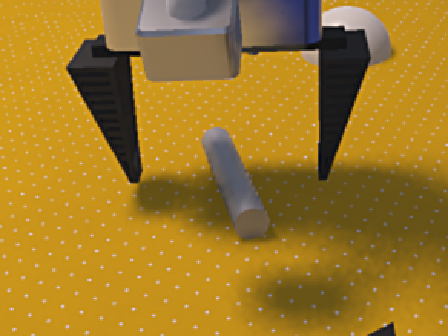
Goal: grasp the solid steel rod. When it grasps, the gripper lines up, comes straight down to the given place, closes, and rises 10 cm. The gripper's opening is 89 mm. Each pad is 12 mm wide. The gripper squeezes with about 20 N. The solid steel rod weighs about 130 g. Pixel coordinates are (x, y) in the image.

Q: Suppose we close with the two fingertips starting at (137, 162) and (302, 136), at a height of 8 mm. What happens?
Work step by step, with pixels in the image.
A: Way in: clear.
The fingers overlap it by 8 mm from their tips.
Width at the pads: 15 mm
Once gripped, the pads press on it head-on.
Weight: about 130 g
Center of mass: (232, 178), 32 mm horizontally from the middle of where it's gripped
The pads can hold that.
Answer: It's held firmly, and lifts cleanly.
